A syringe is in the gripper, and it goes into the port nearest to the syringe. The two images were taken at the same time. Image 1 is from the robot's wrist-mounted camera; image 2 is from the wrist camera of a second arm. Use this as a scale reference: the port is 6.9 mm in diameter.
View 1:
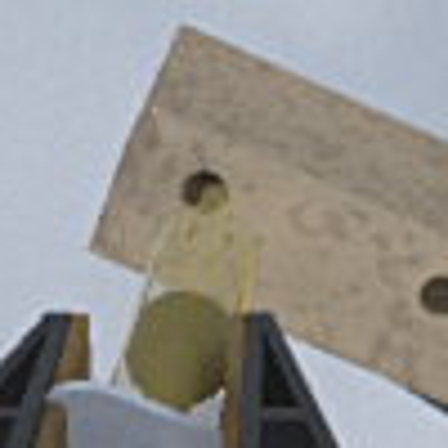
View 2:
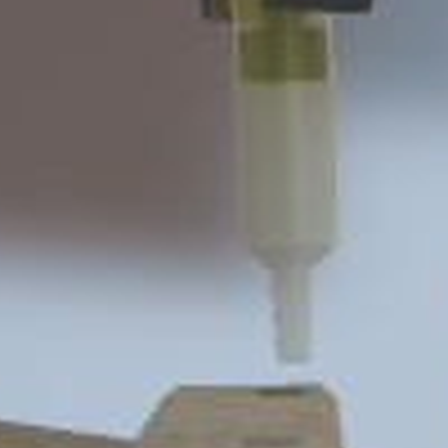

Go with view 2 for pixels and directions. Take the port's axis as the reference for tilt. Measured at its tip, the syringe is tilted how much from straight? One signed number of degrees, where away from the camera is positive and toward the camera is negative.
-2°

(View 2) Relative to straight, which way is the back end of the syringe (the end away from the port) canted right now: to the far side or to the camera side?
Far side

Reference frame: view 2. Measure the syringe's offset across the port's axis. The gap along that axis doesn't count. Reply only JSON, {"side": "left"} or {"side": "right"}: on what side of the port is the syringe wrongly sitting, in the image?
{"side": "right"}

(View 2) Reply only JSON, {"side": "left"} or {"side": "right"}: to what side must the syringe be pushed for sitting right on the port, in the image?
{"side": "left"}

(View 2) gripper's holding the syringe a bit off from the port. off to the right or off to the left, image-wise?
to the right

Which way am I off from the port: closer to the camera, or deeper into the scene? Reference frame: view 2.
Closer to the camera.

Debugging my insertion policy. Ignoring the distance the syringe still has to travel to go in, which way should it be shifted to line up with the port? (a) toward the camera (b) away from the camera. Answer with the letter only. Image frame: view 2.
b

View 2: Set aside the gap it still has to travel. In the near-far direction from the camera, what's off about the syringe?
It's too near the camera.
